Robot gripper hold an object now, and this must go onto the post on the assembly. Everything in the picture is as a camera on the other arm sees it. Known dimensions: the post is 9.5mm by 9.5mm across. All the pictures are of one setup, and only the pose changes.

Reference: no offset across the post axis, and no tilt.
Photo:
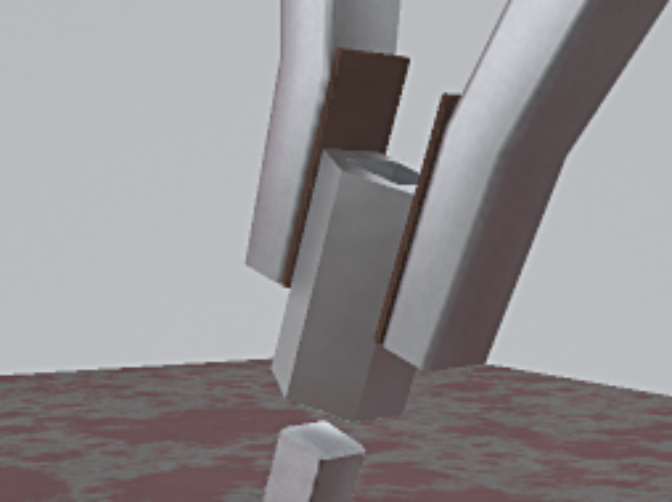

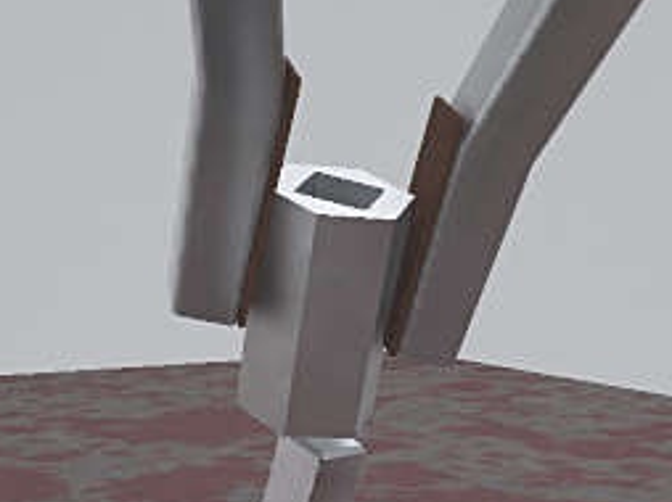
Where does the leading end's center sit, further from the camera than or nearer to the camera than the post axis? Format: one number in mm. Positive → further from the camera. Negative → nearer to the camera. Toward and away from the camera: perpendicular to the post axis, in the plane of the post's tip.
-1.6

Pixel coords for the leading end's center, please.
(305, 407)

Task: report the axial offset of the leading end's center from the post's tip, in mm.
4.2 mm

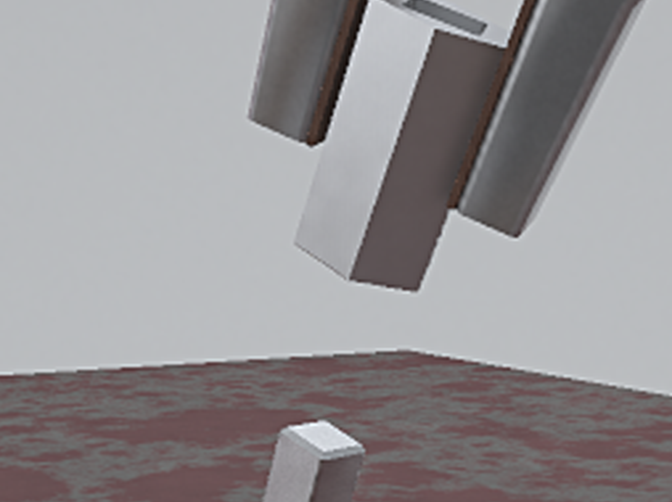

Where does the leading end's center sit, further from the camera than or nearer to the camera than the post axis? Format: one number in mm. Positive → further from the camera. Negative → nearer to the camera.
-1.8

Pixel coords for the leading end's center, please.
(362, 257)

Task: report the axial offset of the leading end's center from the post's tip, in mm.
27.4 mm

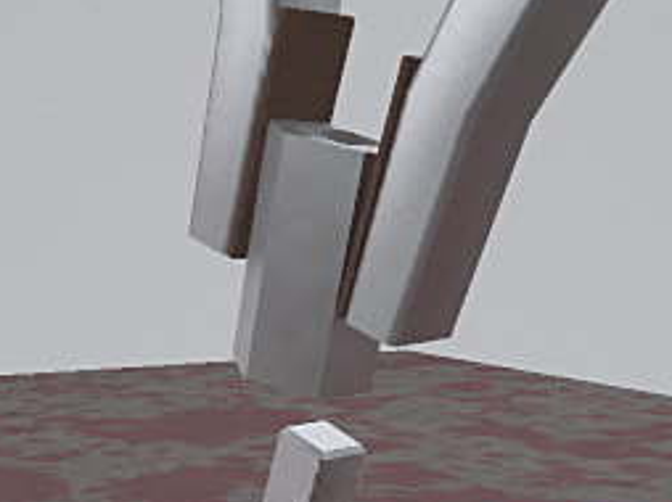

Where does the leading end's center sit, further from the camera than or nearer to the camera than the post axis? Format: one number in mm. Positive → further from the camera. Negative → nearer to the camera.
-5.8

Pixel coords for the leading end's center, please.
(300, 375)

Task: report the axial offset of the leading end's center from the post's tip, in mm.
10.4 mm

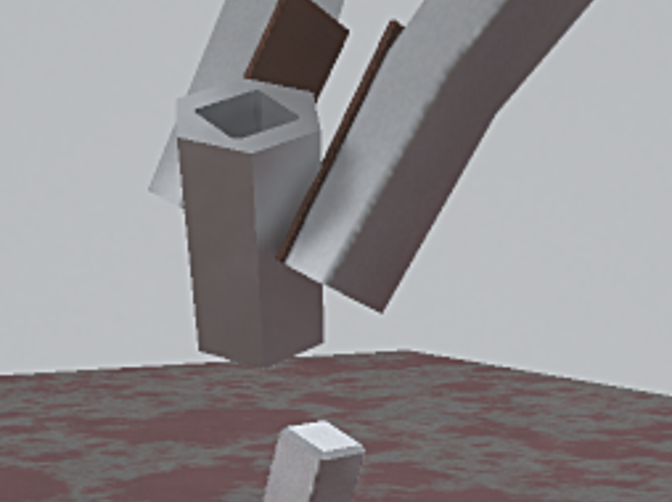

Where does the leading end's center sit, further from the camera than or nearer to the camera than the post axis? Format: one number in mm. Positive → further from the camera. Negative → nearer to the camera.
3.0

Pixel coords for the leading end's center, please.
(259, 328)

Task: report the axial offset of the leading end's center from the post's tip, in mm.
12.4 mm

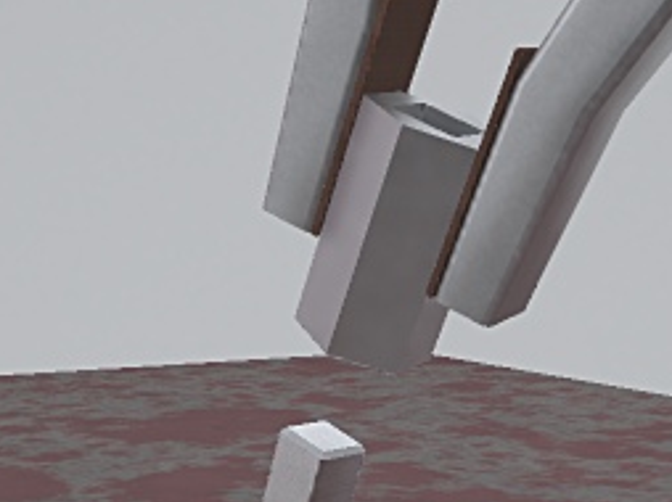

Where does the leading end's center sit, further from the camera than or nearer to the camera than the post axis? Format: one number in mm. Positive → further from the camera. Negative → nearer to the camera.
1.7

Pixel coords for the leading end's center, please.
(362, 340)

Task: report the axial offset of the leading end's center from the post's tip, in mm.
14.9 mm

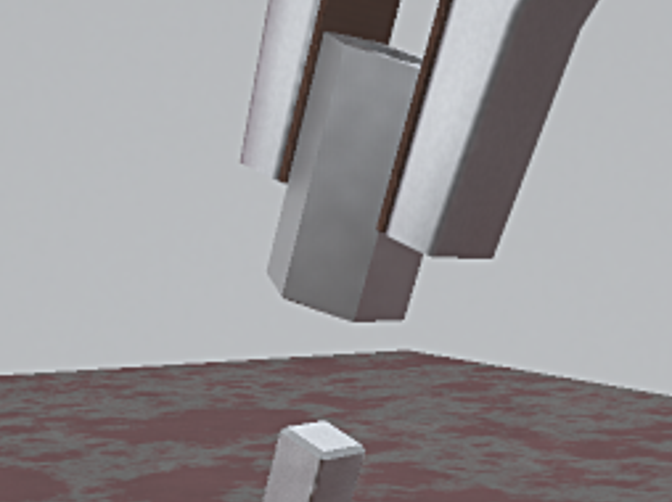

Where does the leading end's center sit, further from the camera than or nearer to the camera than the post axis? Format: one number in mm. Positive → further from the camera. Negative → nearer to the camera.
-1.9

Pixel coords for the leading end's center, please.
(334, 297)

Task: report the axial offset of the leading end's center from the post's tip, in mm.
21.0 mm

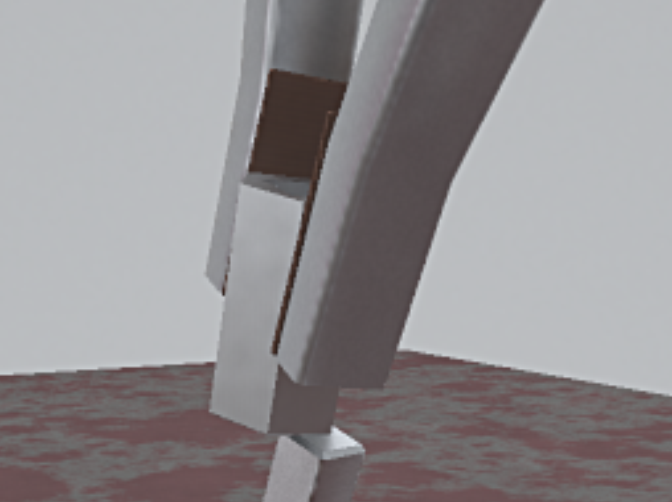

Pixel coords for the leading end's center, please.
(273, 413)

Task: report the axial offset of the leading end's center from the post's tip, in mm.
1.4 mm
